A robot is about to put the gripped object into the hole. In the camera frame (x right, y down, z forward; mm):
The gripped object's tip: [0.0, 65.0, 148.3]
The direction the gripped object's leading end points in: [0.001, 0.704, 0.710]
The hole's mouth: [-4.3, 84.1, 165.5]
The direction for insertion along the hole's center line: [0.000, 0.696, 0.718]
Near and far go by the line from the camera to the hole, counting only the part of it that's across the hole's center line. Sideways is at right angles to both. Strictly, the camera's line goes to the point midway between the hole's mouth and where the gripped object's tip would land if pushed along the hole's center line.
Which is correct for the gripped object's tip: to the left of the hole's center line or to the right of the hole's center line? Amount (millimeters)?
4 mm right

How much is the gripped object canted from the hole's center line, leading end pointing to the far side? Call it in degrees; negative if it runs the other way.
-0.7

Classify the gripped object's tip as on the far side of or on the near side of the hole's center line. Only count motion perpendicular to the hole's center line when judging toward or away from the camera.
Far side
